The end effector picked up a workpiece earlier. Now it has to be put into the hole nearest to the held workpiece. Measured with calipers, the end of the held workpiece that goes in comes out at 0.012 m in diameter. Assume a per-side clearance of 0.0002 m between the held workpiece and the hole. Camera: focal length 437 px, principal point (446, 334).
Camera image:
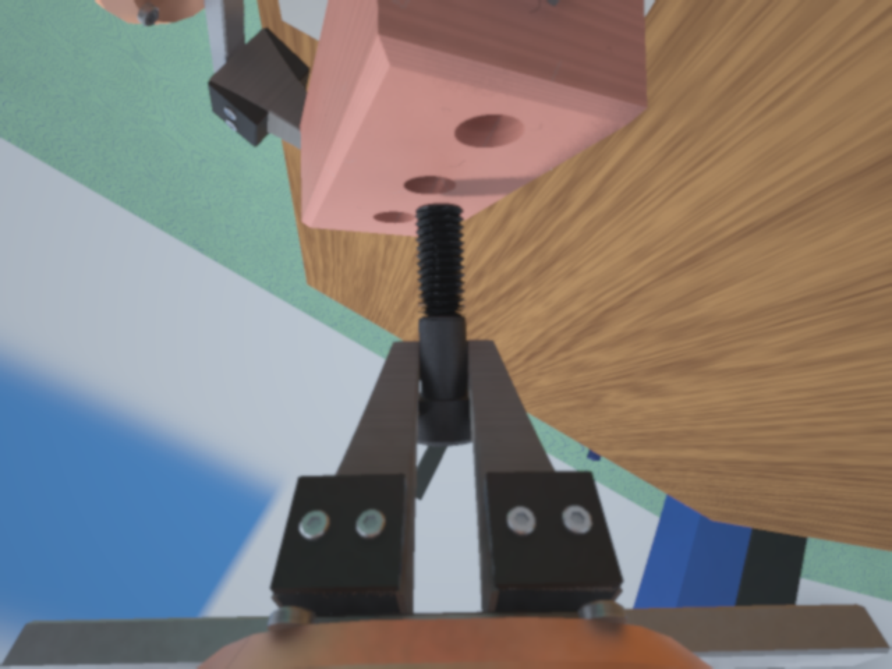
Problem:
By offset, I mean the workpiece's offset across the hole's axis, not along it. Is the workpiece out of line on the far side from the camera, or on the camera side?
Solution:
On the far side from the camera, 2.6 mm.
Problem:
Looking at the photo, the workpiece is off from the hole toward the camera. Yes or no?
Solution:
No
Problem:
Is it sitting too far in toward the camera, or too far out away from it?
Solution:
Too far out away from it
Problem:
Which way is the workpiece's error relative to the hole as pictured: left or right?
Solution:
Right
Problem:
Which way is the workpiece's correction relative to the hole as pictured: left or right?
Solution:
Left
